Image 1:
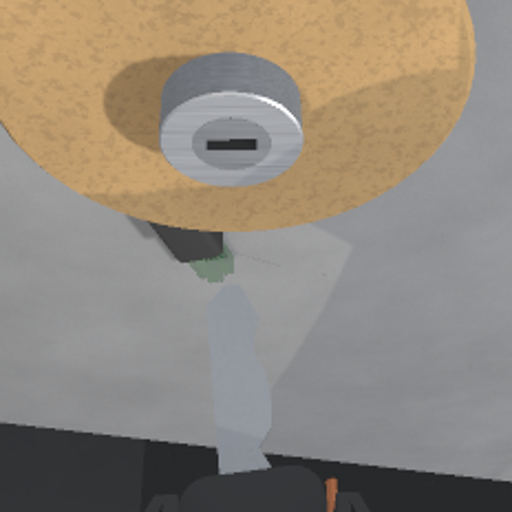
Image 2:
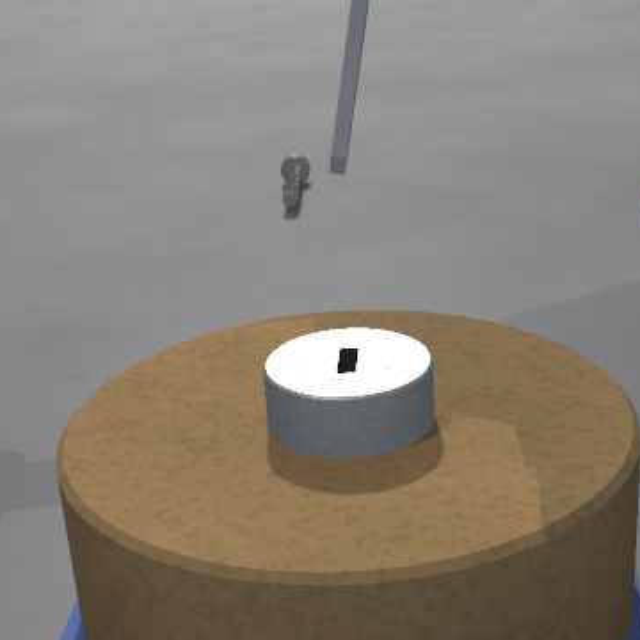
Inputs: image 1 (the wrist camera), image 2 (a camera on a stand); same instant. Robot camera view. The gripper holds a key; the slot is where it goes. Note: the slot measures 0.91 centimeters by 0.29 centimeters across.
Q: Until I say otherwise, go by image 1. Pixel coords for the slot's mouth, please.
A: [231, 144]
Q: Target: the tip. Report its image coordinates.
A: [231, 287]
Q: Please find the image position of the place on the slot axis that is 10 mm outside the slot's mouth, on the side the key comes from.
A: [231, 188]
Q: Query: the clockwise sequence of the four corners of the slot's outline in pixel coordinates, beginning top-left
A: [205, 139], [256, 139], [256, 149], [206, 150]
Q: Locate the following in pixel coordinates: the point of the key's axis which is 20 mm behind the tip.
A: [243, 415]
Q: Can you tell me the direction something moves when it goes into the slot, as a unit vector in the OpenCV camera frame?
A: [-0.06, -0.82, 0.57]
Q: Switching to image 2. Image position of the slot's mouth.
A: [347, 360]
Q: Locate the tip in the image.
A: [337, 172]
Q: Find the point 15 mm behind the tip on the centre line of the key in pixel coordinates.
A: [351, 65]
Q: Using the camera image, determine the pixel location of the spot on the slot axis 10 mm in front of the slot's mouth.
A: [344, 299]
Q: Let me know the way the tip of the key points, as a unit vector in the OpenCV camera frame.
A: [-0.13, 0.91, 0.39]
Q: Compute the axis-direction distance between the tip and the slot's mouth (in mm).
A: 29.6
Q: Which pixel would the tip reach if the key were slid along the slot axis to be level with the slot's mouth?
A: [347, 360]
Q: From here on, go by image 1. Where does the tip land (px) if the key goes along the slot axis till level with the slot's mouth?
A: [231, 144]
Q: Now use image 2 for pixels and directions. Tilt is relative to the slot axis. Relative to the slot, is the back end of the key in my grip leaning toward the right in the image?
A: Yes
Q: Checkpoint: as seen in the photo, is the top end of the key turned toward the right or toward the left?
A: right
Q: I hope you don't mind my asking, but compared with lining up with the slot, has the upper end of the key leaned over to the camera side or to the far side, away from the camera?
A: Far side
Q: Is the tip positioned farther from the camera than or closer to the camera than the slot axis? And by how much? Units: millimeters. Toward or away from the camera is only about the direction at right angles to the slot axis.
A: 0.0 mm
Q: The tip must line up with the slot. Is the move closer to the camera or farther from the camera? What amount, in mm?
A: 0.0 mm
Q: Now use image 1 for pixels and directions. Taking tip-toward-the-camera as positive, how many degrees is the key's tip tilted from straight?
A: 10 degrees
